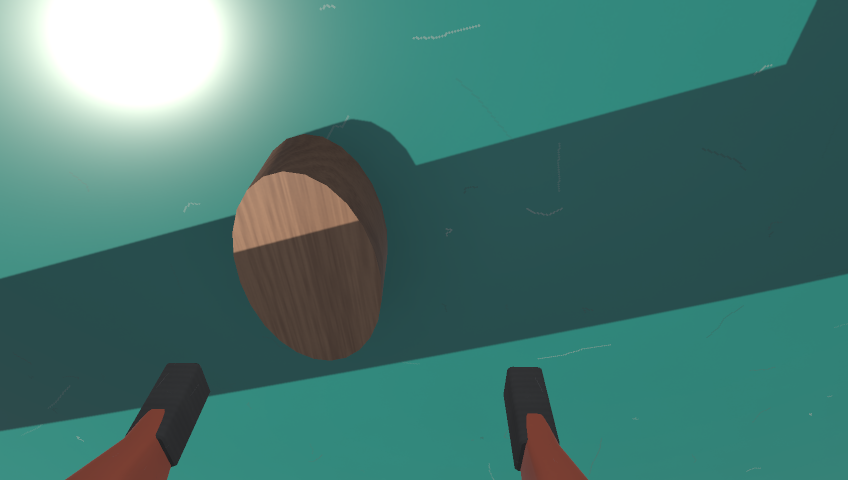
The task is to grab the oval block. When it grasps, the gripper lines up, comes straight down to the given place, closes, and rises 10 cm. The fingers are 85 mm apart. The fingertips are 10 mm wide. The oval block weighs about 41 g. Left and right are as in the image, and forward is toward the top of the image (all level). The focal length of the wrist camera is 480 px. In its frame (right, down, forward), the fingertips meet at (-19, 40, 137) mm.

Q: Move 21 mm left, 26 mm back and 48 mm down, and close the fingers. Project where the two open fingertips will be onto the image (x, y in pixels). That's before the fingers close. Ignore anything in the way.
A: (217, 323) and (430, 325)

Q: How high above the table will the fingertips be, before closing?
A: 6 mm

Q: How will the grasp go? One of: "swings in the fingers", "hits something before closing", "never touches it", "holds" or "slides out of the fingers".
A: slides out of the fingers
